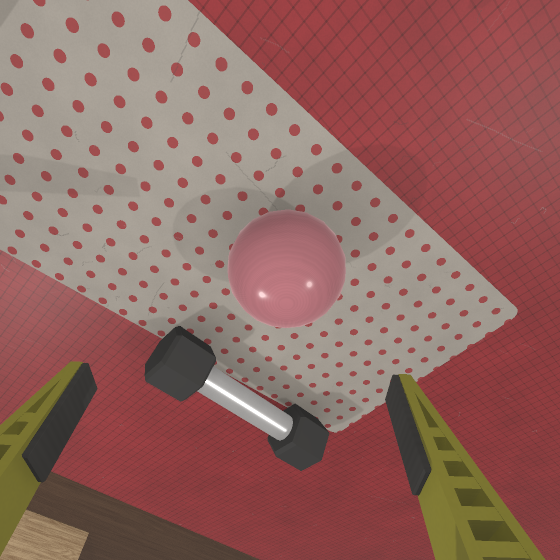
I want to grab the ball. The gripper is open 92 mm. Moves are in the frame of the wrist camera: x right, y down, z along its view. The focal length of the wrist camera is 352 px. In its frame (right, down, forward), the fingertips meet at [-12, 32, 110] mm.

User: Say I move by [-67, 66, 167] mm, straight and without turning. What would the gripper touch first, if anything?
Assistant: Nothing

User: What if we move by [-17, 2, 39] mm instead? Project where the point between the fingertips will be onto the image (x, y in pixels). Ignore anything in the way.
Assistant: [212, 360]

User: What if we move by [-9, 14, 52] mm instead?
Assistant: [233, 379]

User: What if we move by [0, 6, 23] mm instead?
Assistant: [248, 379]

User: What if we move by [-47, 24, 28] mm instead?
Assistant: [129, 421]
